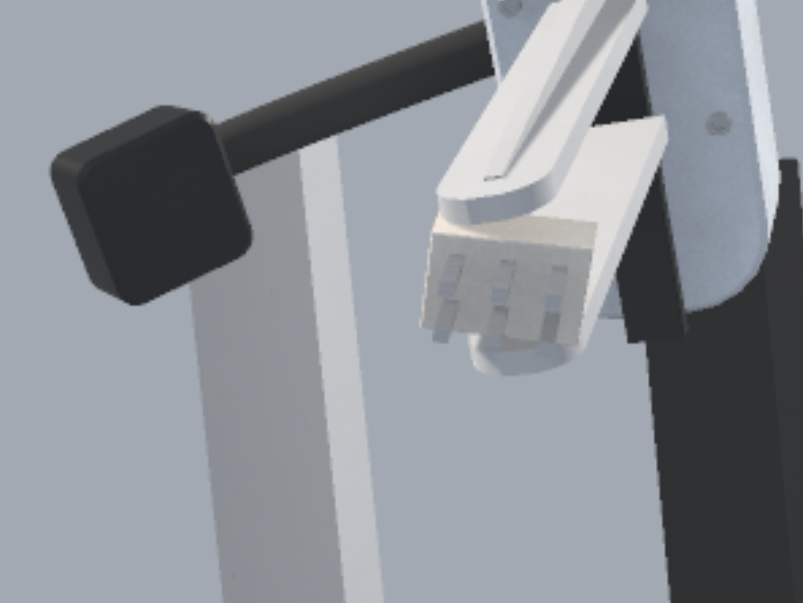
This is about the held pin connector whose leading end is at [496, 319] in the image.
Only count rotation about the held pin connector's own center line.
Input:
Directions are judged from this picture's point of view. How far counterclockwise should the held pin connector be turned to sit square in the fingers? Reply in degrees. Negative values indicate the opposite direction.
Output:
17

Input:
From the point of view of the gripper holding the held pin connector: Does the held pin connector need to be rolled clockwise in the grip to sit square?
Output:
Yes

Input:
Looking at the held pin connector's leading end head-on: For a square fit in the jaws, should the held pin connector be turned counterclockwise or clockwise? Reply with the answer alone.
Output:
Counterclockwise
